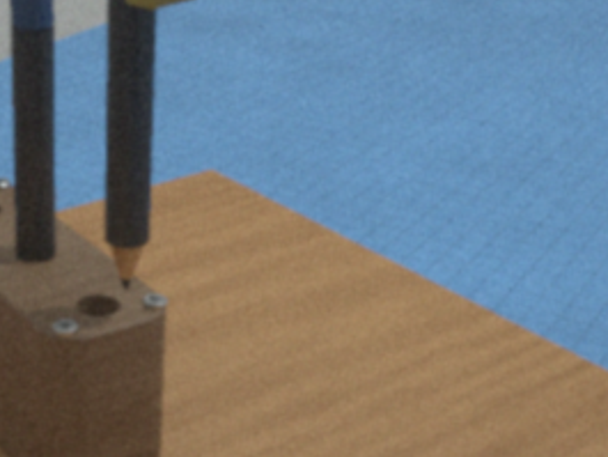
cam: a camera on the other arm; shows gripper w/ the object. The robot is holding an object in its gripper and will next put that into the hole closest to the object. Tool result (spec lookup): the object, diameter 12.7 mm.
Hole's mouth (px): x=98, y=305
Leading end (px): x=125, y=288
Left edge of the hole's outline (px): x=75, y=305
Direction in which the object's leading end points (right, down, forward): [-0.01, 0.91, 0.42]
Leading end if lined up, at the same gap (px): x=98, y=282
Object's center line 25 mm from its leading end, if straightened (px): x=127, y=207
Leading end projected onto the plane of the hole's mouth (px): x=125, y=312
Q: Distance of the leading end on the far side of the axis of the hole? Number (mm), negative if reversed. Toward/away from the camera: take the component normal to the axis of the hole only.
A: -4
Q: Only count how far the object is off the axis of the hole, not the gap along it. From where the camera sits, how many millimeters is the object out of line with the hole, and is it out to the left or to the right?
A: 8 mm, to the right
